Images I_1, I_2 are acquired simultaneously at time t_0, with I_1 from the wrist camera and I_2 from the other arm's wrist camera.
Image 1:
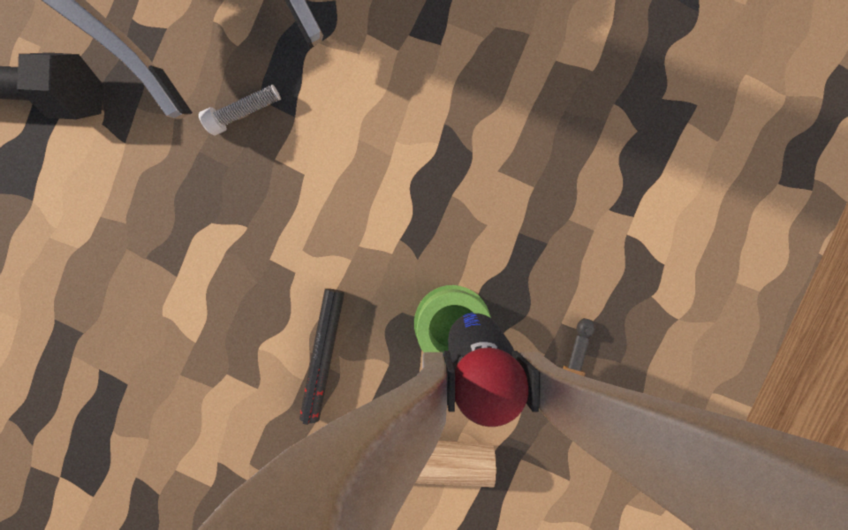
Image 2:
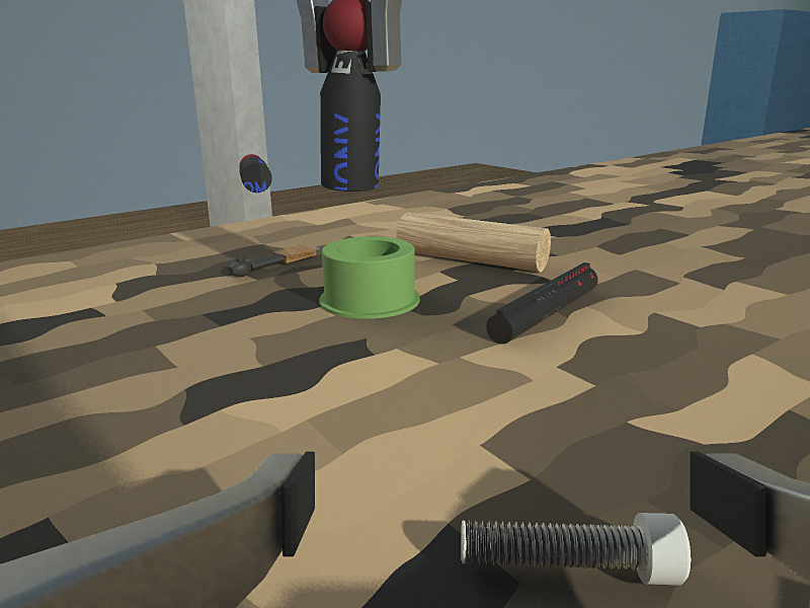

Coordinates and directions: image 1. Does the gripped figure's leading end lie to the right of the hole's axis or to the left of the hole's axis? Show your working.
Leading end at (475, 339), hole at (454, 330)
Gap along the axis ≈ 24.3 mm
Pushed straight in, it lands at (469, 328)
Its miss has a component of 14.2 px to the right
Scale that way ≈ 2.1 px/mm
Offset = 14.2 / 2.1 = 6.8 mm
=> Right
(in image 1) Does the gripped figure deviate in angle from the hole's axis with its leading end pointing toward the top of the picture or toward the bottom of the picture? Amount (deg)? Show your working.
Leading end at (475, 339)
50 mm back along its center line: (486, 377)
If it were straight, that would be at (496, 377)
The difference has a component of 0.6 px toward the bottom of the picture
At about 3.56 px/mm, that's 0.6 / 3.56 = 0.2 mm
Its back end leans asin(0.2 / 50) = 0° that way
=> 0°
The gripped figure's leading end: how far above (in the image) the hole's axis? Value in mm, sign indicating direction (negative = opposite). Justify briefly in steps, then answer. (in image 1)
Leading end at (475, 339), hole at (454, 330)
Gap along the axis ≈ 24.3 mm
Pushed straight in, it lands at (469, 328)
Its miss has a component of 2.2 px toward the top of the picture
Scale that way ≈ 2.1 px/mm
Offset = 2.2 / 2.1 = 1.0 mm
=> +1.0
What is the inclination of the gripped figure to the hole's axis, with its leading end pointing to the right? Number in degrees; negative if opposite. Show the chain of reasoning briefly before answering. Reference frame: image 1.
Leading end at (475, 339)
50 mm back along its center line: (486, 377)
If it were straight, that would be at (496, 377)
The difference has a component of 9.7 px to the left
At about 3.58 px/mm, that's 9.7 / 3.58 = 2.7 mm
Its back end leans asin(2.7 / 50) = 3° that way, so its leading end points to the right
=> +3
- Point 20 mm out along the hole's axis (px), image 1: (457, 339)
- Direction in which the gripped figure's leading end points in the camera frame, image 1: [0.07, -0.02, 1.00]
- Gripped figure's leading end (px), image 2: (349, 185)
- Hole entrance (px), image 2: (368, 248)
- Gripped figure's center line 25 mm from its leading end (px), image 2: (350, 118)
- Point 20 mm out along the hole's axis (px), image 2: (366, 197)
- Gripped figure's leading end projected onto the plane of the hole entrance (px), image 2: (352, 246)
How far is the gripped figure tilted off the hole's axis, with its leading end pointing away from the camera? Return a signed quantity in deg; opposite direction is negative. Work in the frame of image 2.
+1
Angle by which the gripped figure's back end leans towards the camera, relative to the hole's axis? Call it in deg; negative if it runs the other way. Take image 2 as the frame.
+1
